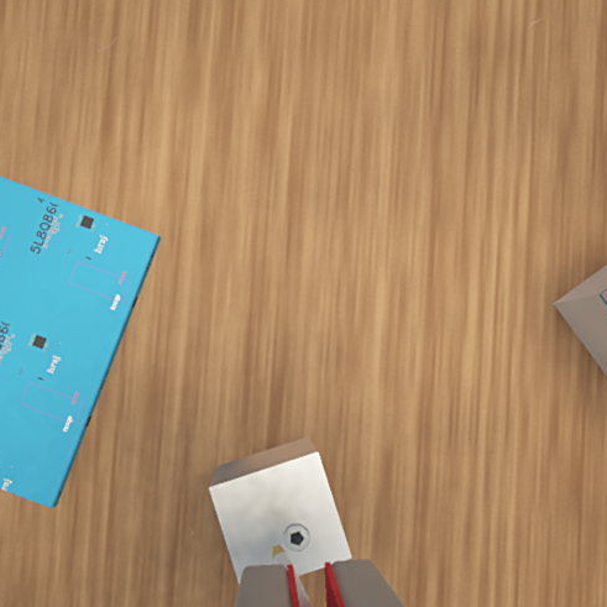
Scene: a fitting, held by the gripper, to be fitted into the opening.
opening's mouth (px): [296, 538]
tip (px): [277, 551]
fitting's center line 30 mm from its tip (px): [295, 593]
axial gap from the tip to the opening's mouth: 10.8 mm
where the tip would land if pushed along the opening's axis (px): [276, 537]
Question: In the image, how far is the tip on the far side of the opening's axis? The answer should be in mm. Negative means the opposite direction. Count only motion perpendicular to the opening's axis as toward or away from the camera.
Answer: -1.3
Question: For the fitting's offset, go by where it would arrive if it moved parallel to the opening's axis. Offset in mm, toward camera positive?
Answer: 1.3 mm
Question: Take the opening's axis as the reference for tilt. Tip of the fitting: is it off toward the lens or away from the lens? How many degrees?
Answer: Away from the lens, 4°
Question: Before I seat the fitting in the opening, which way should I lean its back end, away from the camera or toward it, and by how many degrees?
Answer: Away from the camera, by 4 degrees.
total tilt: 8°
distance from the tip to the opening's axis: 6.8 mm
